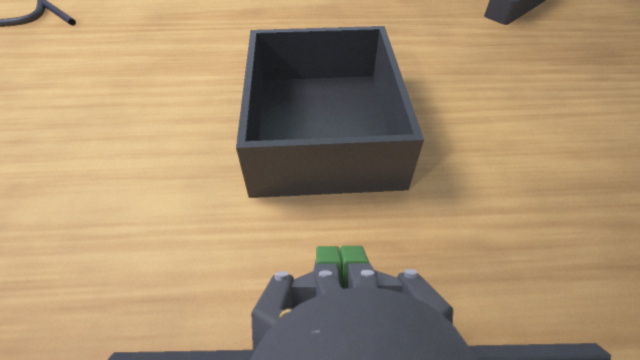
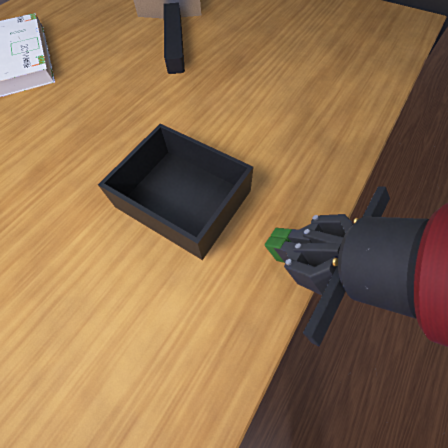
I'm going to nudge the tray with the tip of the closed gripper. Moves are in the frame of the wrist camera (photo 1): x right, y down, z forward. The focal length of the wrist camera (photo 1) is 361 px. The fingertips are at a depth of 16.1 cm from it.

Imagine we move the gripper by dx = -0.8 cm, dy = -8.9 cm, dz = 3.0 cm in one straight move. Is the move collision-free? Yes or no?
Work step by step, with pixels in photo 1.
Path of the gripper's tip: (339, 271) to (321, 88)
Height above the table: 0.9 cm to 4.2 cm
After 4.6 cm, a finger hits the tray at (311, 151).
Answer: No

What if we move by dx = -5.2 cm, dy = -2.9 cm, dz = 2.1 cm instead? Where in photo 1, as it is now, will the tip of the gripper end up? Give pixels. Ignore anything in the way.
(233, 202)

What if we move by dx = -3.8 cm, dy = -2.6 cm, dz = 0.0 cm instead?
(255, 213)

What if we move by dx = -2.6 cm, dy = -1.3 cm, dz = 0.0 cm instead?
(281, 240)
